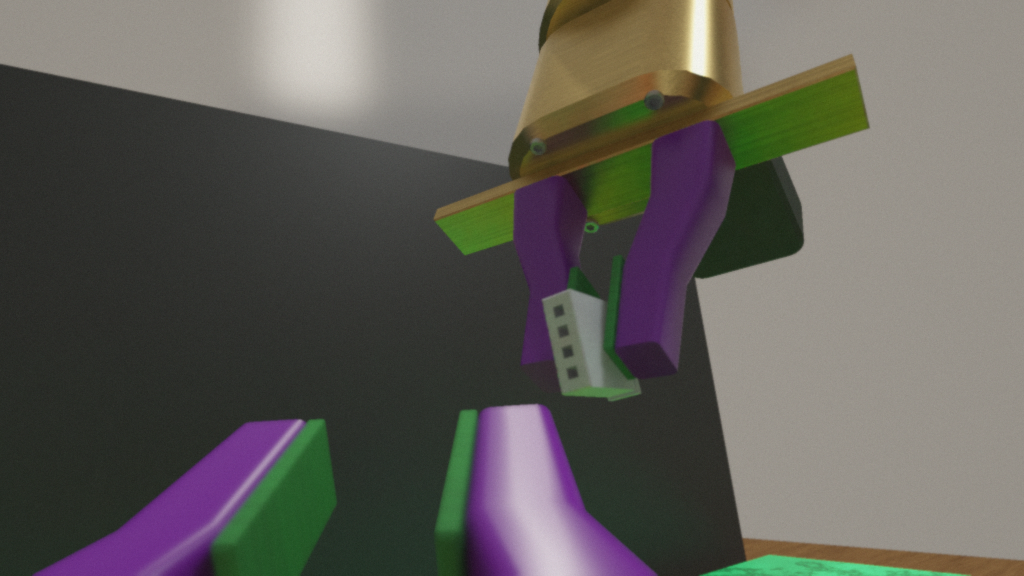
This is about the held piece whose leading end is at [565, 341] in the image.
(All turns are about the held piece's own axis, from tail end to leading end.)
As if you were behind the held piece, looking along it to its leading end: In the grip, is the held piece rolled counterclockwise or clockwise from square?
clockwise

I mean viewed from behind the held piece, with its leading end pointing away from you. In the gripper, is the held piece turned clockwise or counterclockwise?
clockwise
